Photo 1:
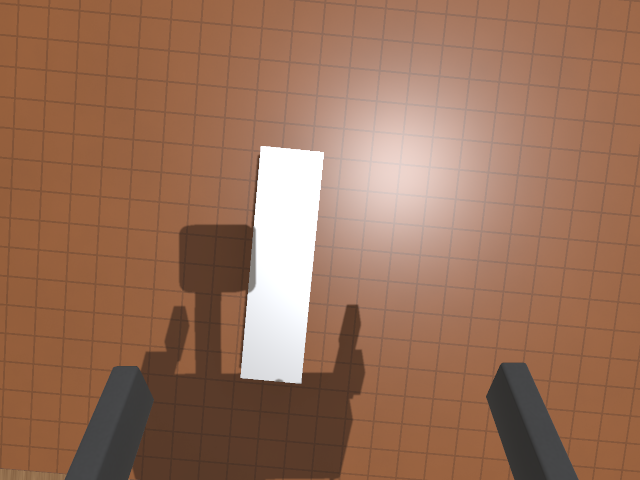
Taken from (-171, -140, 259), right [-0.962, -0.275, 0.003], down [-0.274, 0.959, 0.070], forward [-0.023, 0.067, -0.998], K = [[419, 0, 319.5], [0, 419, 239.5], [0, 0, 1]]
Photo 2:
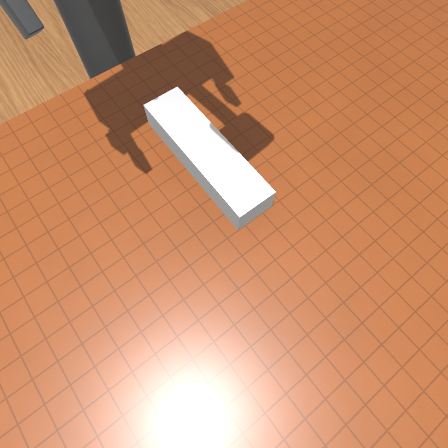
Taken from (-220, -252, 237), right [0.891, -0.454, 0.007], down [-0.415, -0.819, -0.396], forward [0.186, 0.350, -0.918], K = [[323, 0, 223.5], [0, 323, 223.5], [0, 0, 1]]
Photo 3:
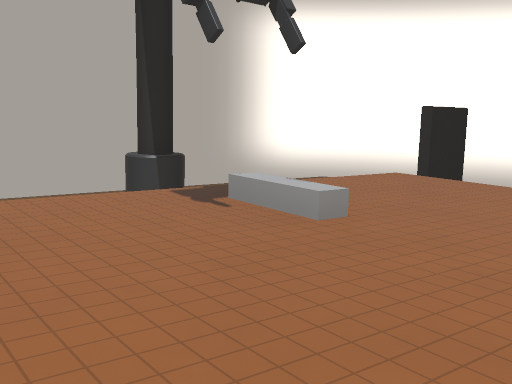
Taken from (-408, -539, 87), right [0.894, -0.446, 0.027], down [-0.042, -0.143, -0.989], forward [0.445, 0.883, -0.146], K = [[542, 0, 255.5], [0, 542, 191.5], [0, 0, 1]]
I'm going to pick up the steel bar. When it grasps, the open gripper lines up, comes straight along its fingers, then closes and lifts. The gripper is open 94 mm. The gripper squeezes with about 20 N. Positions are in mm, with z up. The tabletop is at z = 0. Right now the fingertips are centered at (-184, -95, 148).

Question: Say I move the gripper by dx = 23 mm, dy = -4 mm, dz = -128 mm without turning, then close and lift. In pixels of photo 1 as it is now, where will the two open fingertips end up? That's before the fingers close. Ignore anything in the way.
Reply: (200, 274) and (363, 272)

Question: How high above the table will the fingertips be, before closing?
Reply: 20 mm

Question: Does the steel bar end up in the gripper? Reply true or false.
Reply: true
